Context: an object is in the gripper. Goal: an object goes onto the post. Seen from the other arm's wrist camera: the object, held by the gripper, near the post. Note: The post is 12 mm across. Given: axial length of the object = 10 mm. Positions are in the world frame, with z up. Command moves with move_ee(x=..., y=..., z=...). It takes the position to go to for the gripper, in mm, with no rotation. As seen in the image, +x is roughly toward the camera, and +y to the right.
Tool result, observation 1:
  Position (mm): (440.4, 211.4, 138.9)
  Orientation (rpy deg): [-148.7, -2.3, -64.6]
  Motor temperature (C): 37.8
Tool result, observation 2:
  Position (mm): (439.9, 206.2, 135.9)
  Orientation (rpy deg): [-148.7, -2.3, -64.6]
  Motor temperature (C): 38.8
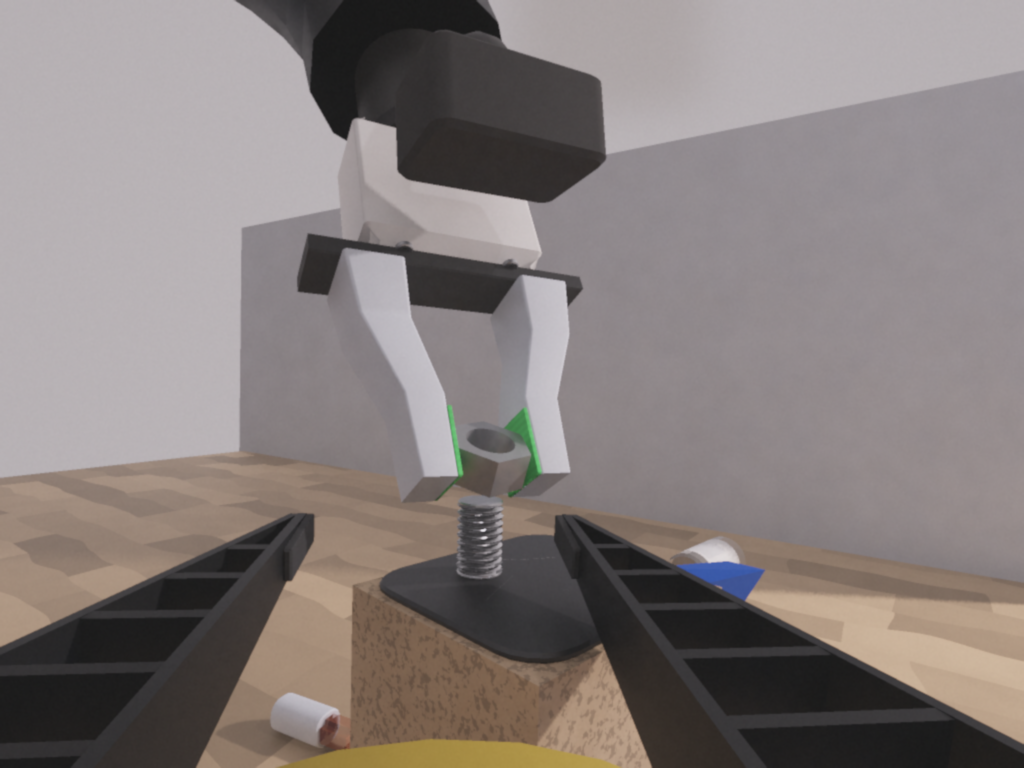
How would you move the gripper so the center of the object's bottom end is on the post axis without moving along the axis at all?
move_ee(x=443.6, y=206.0, z=135.9)
